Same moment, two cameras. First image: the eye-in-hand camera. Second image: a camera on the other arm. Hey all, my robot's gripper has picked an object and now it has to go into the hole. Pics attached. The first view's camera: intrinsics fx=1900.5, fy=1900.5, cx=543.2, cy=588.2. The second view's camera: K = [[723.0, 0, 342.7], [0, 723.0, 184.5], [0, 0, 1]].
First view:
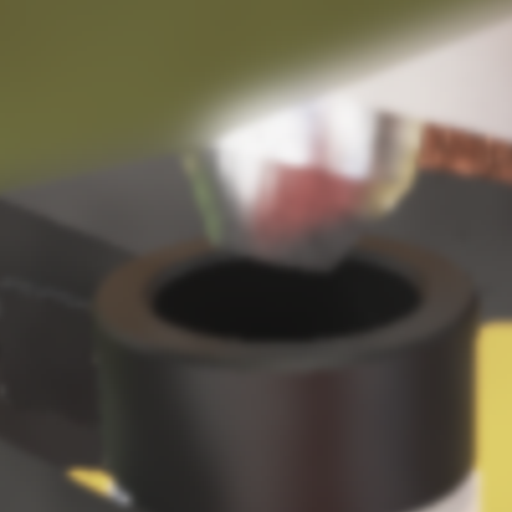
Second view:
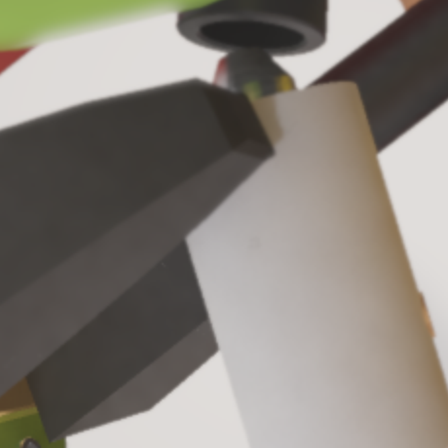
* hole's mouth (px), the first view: [287, 289]
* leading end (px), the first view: [271, 255]
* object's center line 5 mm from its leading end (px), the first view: [289, 163]
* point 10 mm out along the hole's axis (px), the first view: [278, 108]
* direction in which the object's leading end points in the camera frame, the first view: [-0.23, 0.95, 0.22]
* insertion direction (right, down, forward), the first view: [-0.02, 0.87, 0.49]
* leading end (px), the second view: [239, 54]
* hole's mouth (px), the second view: [252, 38]
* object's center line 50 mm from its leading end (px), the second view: [342, 393]
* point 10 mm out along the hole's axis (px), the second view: [248, 107]
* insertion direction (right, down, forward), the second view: [0.04, -1.00, 0.09]
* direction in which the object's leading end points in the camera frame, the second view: [-0.29, -0.96, 0.00]
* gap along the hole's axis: 2.5 mm
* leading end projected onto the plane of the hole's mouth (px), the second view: [240, 37]
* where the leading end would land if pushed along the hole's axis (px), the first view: [273, 299]
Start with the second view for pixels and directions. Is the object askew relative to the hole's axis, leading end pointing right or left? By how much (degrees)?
left, 19.8°
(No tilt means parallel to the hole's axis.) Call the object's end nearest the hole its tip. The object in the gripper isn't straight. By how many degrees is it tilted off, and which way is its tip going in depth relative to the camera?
2.2°, tip toward the camera
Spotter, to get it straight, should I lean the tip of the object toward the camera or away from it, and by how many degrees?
Away from the camera, 2.2°
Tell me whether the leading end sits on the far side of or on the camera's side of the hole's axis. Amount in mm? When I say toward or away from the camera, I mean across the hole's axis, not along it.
far side, 0.3 mm
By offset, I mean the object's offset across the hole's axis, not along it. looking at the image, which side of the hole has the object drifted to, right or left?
left
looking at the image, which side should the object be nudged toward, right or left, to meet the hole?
right
